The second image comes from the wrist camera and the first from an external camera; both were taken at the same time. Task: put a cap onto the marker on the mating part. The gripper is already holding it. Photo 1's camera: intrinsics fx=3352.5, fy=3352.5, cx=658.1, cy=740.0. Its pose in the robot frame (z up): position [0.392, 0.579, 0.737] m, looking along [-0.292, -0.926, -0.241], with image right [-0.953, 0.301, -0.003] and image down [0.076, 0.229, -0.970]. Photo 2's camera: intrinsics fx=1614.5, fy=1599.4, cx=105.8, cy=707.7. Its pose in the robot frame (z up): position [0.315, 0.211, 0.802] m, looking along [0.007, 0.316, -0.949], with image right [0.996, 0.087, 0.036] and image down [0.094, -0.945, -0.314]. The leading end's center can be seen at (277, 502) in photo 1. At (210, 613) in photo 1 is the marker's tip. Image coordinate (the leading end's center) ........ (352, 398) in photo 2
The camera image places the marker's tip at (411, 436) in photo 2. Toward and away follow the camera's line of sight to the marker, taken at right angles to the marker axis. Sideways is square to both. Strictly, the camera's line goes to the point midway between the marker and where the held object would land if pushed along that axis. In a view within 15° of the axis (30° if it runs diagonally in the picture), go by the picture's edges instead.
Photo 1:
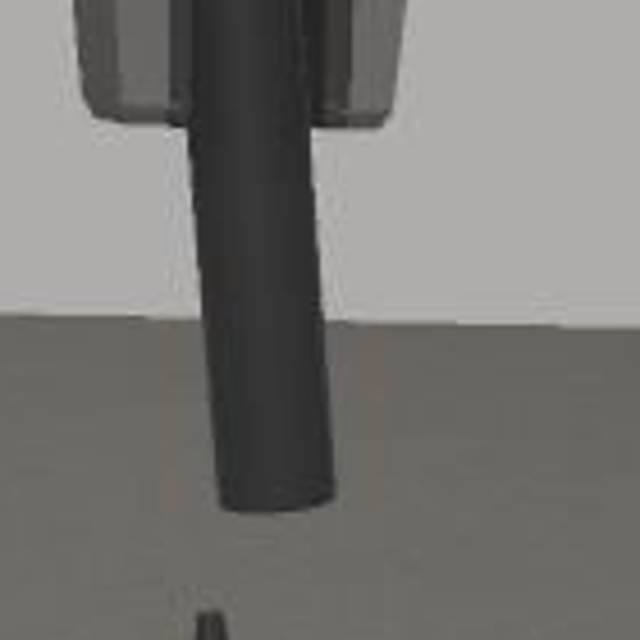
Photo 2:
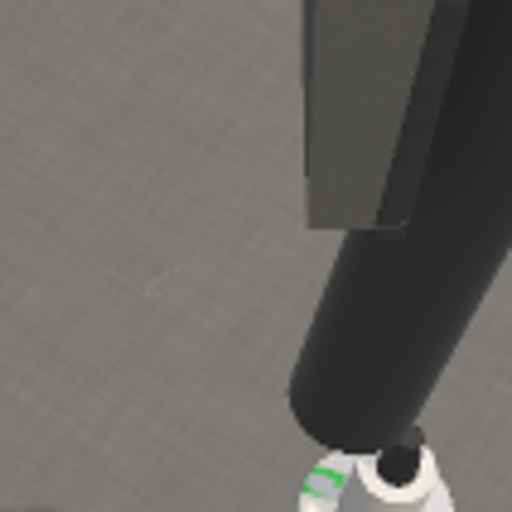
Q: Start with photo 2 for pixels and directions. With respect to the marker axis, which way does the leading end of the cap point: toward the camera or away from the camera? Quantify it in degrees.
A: Toward, 1°

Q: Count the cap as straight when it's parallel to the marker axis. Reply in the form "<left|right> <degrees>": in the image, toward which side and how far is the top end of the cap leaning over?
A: right 3

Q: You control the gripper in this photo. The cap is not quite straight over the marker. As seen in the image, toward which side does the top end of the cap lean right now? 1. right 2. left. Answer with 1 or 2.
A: 1

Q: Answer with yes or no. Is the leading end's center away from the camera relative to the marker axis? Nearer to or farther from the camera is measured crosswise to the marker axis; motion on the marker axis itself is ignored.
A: No

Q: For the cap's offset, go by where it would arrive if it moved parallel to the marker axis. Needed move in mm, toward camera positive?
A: -4 mm

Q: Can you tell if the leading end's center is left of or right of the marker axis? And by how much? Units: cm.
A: Left, 0.6 cm

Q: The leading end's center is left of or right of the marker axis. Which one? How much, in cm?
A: Left, 0.6 cm
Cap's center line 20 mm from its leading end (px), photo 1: (260, 284)
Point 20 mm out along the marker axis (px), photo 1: (202, 395)
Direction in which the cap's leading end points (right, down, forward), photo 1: [0.05, 0.96, 0.26]
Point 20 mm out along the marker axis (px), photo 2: (467, 314)
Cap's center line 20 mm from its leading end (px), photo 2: (417, 259)
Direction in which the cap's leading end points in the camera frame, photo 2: [-0.09, 0.32, 0.94]
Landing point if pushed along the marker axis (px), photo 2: (333, 451)
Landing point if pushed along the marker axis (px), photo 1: (280, 604)
